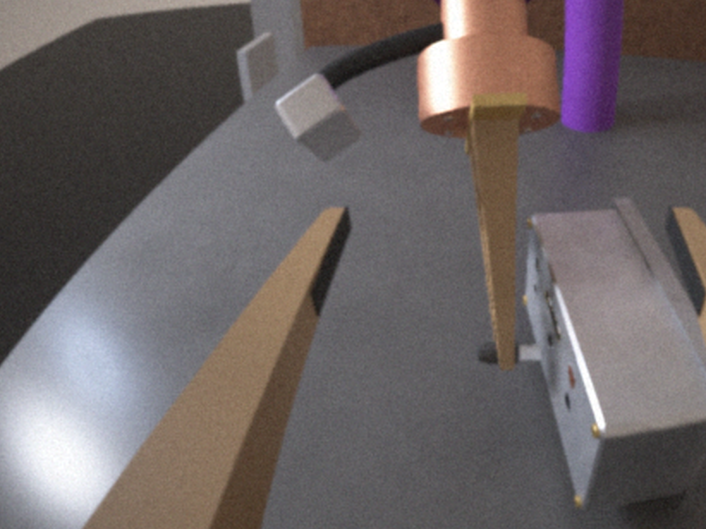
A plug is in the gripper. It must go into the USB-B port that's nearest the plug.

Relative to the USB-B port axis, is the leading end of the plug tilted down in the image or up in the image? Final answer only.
down

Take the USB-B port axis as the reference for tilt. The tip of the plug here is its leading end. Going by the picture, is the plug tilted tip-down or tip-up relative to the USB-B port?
tip-down

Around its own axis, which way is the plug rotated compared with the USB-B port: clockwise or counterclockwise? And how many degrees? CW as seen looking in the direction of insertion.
Hard to tell from this view: probably between 22 deg counterclockwise and 76 deg counterclockwise. A closer look or another angle would help.

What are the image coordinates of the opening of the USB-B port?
(550, 340)

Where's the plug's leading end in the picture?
(539, 351)

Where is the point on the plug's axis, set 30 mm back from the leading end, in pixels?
(483, 352)

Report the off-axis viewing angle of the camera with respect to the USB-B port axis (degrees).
79 deg

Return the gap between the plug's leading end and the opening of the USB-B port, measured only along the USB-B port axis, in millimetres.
6.1 mm

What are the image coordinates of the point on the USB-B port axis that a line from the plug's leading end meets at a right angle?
(539, 341)

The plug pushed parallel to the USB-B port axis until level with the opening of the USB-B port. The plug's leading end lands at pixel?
(551, 350)
